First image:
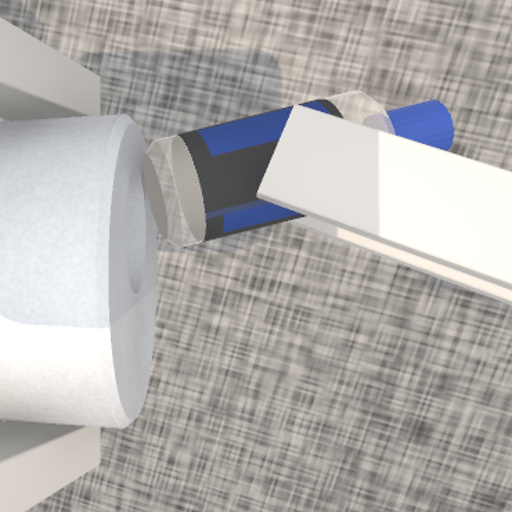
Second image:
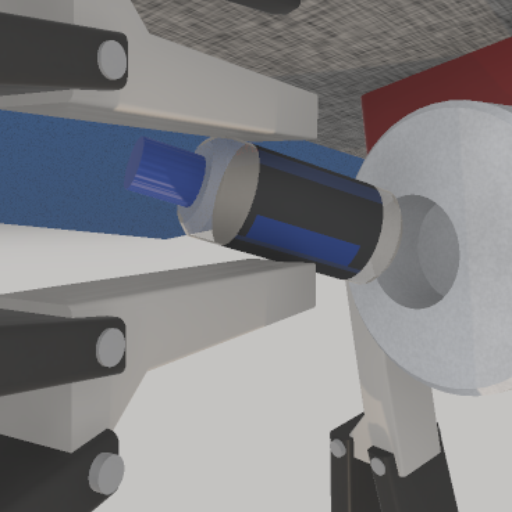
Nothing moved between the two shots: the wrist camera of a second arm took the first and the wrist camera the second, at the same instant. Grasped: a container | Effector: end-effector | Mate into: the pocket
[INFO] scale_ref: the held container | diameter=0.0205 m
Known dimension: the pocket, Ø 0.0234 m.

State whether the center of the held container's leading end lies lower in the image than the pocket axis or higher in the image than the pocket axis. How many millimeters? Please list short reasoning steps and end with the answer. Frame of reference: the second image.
Leading end at x=378, y=239, pocket at x=412, y=251
Gap along the axis ≈ 3.2 mm
Pushed straight in, it lands at x=388, y=238
Its miss has a component of 14.4 px toward the top of the picture
Scale that way ≈ 4.81 px/mm
Offset = 14.4 / 4.81 = 3.0 mm
Final answer: Higher, 3.0 mm
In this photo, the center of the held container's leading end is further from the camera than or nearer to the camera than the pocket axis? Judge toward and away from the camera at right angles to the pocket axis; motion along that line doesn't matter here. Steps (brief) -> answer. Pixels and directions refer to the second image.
The second image: leading end at x=378, y=239, pocket at x=412, y=251
The first image: leading end at x=155, y=197, pocket at x=136, y=230
Let g be the gap along the axis, d the offset away from the second image's camera, and s the offset downward in the second image
s ≈ -3.0 mm
In the second image it looks 6.6 mm out along the axis: 0.65 g + 0.76 d + 0.01 s = 6.6
In the first image it looks 3.5 mm out along the axis: 0.99 g - 0.01 d - 0.16 s = 3.5
Solving: g = 3.1 mm, d = 6.1 mm
Final answer: Further
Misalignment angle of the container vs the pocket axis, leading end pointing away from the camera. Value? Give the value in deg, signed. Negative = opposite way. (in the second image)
-13
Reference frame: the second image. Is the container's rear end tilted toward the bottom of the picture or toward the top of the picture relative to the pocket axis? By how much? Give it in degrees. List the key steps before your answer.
Leading end at x=378, y=239
50 mm back along its center line: x=153, y=168
If it were straight, that would be at x=169, y=248
The difference has a component of 84.5 px toward the top of the picture
At about 5.67 px/mm, that's 84.5 / 5.67 = 14.9 mm
Its rear end leans asin(14.9 / 50) = 17° that way, so its leading end points toward the bottom of the picture
Final answer: Up, 17°
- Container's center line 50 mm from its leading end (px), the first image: x=417, y=131
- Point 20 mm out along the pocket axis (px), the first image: x=249, y=229
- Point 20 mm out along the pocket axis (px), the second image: x=340, y=256
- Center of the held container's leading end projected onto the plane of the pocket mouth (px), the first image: x=138, y=197
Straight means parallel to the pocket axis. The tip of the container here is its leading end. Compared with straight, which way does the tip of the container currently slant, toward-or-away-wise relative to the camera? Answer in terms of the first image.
Toward the camera
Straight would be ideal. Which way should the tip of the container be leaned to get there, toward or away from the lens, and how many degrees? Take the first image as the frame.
Away from the lens, 17°
